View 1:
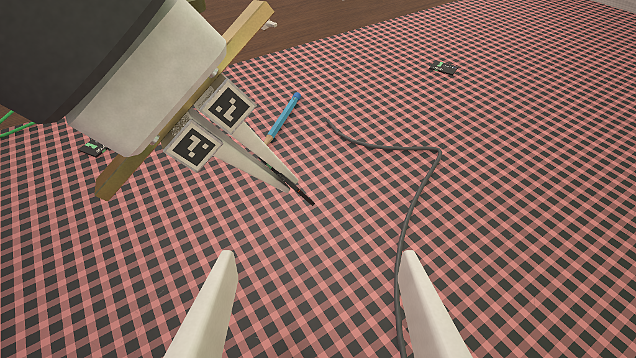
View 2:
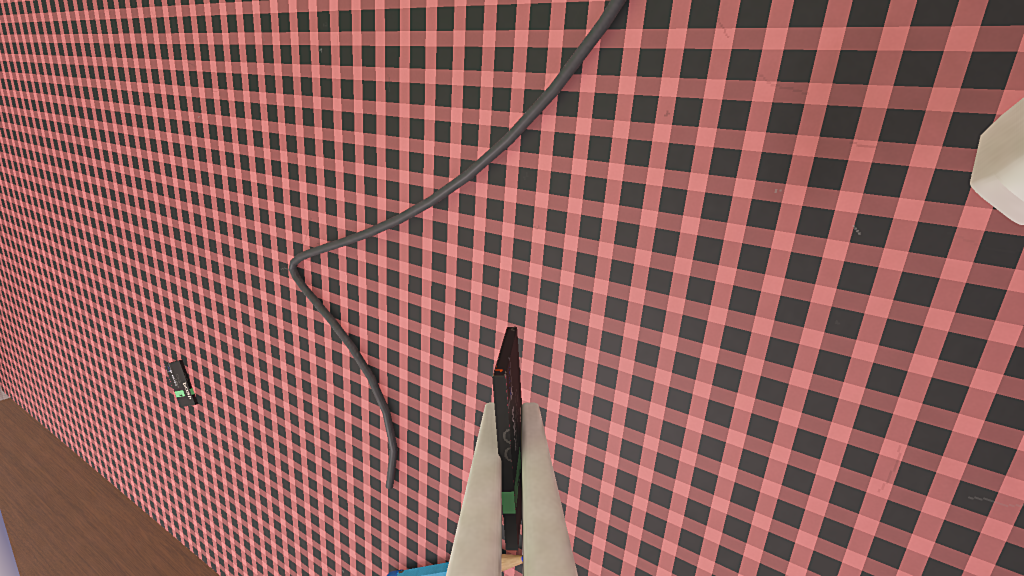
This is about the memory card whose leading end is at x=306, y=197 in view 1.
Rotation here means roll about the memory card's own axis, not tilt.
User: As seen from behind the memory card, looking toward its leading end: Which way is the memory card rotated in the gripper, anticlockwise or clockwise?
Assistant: Anticlockwise
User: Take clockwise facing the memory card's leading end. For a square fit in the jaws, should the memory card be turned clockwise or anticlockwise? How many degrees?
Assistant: 5° anticlockwise
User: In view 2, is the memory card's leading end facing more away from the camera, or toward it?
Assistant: Toward
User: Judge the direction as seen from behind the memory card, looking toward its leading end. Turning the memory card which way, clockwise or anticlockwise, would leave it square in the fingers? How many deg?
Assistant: 5° clockwise
